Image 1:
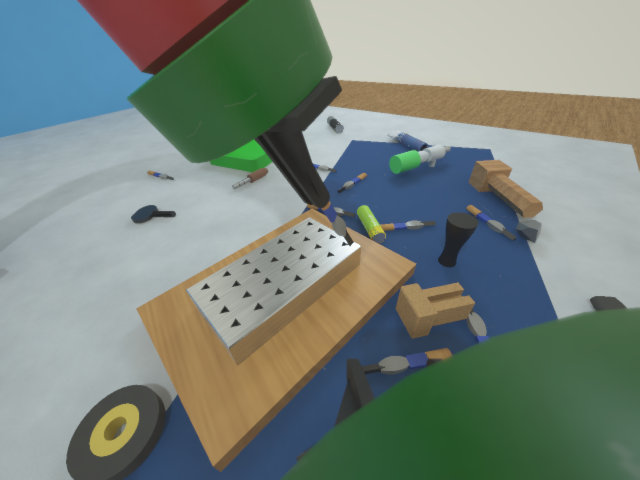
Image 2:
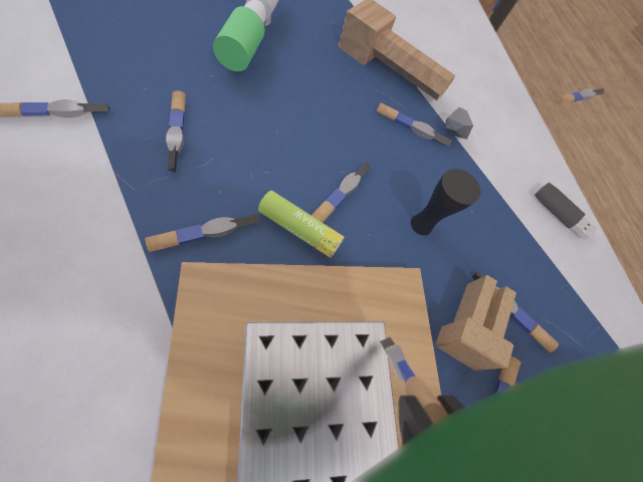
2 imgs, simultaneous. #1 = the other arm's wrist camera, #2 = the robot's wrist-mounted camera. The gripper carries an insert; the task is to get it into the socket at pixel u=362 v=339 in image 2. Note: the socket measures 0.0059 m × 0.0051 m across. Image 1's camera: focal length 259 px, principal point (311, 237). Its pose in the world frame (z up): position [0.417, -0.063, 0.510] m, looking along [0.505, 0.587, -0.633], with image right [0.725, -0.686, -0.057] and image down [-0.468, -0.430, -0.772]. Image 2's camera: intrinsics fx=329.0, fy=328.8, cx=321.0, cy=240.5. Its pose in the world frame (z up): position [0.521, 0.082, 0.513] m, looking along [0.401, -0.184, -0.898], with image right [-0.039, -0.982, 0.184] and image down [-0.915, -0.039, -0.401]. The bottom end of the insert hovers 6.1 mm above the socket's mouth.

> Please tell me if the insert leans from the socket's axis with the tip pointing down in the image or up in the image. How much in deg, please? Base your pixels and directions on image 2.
Up, 19°
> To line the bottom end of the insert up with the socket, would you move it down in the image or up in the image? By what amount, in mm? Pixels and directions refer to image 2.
Up, 4.5 mm
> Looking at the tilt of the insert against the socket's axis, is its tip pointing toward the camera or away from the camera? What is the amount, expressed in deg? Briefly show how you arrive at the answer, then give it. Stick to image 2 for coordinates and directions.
Tip at (385, 341)
50 mm back along its center line: (423, 400)
If it were straight, that would be at (450, 319)
The difference has a component of 49.7 px toward the camera
At about 3.3 px/mm, that's 49.7 / 3.3 = 15.1 mm
Its tail end leans asin(15.1 / 50) = 18° that way, so its tip points away from the camera
Answer: Away, 18°
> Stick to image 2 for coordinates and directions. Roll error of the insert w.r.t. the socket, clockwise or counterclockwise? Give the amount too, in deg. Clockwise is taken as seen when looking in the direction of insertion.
Counterclockwise, 23°
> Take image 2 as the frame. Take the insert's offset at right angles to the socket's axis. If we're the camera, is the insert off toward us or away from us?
away from us
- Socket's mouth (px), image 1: (344, 244)
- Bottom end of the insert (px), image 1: (350, 244)
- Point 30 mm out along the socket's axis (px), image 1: (345, 213)
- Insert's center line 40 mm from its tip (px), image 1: (328, 209)
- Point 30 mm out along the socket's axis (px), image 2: (388, 327)
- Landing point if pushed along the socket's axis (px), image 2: (380, 343)
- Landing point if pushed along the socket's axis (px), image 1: (350, 250)
